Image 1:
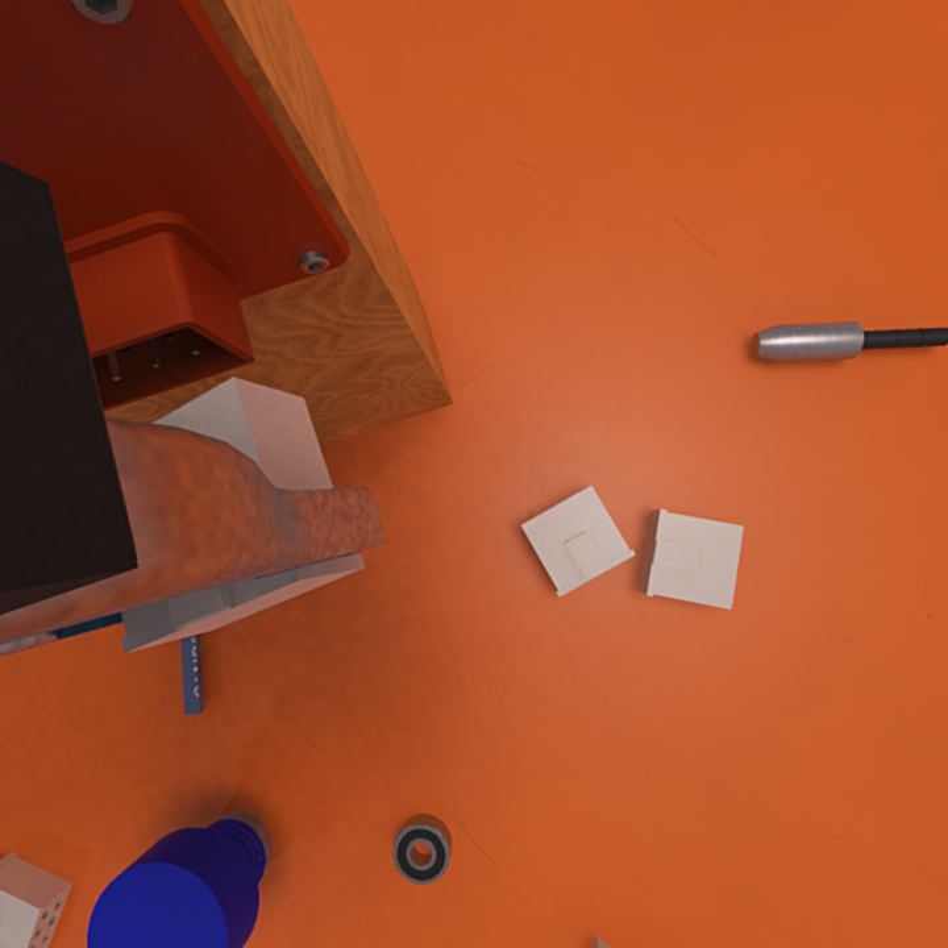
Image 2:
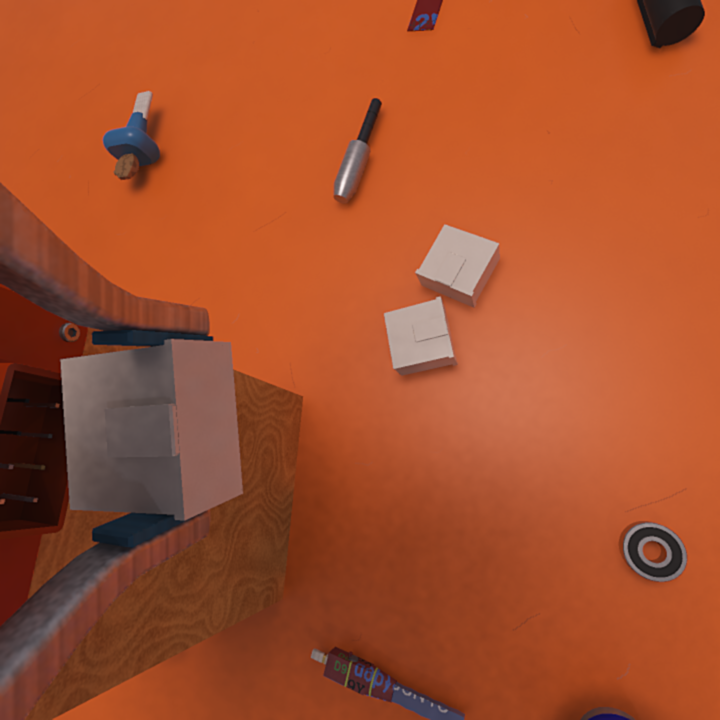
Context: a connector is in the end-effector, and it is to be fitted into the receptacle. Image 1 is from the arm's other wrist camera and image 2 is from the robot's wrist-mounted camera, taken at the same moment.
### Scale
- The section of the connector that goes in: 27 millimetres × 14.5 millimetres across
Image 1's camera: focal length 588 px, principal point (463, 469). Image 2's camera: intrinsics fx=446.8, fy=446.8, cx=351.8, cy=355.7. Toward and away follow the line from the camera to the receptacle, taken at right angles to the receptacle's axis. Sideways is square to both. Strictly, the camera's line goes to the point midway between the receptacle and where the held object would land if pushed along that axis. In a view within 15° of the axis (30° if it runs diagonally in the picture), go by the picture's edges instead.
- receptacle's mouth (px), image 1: (124, 377)
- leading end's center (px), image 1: (197, 427)
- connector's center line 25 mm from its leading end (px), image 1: (245, 596)
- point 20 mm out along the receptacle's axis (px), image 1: (157, 520)
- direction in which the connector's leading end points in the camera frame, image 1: [-0.34, -0.92, 0.19]
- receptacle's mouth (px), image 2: (37, 451)
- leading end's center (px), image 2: (100, 428)
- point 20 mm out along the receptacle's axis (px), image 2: (118, 458)
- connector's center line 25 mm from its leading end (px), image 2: (201, 423)
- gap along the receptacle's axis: 8 mm
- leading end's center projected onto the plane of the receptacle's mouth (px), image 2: (71, 426)
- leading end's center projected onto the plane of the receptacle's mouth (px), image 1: (184, 376)
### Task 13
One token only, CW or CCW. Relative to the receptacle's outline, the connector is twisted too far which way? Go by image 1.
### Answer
CCW
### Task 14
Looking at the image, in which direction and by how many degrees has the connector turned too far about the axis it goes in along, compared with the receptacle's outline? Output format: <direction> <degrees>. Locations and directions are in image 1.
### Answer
counterclockwise 14
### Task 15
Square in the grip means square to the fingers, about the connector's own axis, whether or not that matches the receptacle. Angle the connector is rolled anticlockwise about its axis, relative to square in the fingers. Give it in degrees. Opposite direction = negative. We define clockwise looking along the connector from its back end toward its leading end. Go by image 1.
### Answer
0
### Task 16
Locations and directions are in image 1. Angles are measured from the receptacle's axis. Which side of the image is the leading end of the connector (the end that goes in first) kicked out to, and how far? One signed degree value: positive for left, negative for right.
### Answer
2°
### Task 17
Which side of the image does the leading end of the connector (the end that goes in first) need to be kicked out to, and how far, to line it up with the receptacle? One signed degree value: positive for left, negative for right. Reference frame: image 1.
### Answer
-2°
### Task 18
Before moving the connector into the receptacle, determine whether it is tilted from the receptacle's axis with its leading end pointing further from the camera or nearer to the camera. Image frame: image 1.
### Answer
further
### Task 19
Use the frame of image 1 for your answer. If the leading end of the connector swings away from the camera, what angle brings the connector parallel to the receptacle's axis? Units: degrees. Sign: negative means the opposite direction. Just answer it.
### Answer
-5
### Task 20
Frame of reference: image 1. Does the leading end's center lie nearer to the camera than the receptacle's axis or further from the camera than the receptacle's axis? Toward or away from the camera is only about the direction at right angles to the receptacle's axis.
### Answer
further
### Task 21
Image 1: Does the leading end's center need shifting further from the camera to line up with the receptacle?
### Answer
no
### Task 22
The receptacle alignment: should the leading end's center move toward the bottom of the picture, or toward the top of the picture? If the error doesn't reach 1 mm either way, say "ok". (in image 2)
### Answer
down
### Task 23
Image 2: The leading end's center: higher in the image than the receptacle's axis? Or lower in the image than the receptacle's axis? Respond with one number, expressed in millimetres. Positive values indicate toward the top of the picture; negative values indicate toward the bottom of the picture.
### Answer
5
